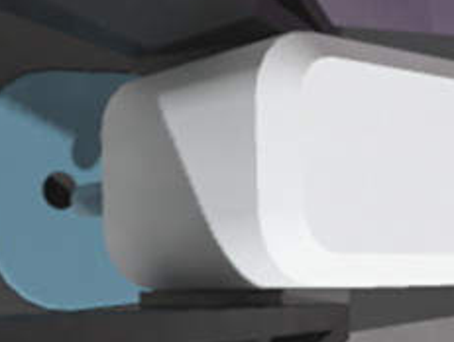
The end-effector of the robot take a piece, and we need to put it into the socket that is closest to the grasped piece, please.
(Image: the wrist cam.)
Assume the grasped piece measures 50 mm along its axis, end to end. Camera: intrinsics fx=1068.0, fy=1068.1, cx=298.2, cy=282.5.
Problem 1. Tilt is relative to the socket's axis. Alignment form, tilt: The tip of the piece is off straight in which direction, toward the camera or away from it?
The tip is off straight by 4° toward the camera.
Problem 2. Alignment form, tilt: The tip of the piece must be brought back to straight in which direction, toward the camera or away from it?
The tip must be brought back 4° away from the camera.
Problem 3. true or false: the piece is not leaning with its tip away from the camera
true
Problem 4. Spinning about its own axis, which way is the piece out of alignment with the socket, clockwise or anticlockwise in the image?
It's out clockwise.
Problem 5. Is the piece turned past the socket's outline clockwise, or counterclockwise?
clockwise
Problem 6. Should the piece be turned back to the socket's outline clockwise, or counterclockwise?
counterclockwise
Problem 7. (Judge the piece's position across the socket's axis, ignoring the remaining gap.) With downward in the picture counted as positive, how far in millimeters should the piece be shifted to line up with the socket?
-2.7 mm
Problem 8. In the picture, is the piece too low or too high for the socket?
It's too low in the picture.
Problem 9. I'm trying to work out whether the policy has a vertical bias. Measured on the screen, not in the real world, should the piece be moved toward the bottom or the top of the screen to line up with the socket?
Top
